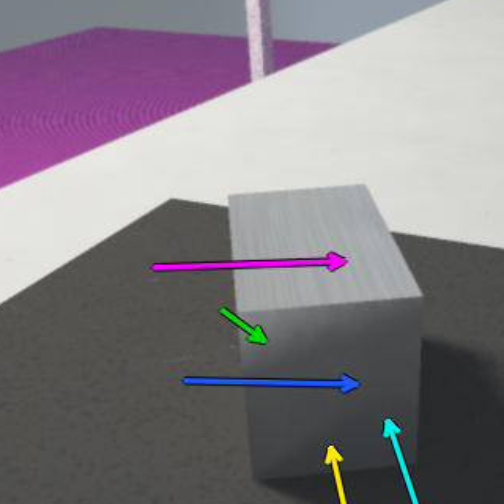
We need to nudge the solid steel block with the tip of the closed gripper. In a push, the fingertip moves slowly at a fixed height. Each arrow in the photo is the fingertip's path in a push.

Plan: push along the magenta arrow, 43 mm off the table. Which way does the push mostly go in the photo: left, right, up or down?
right

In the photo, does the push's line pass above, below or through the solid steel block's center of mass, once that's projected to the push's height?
Above it

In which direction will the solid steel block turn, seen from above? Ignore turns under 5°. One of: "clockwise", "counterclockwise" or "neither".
clockwise
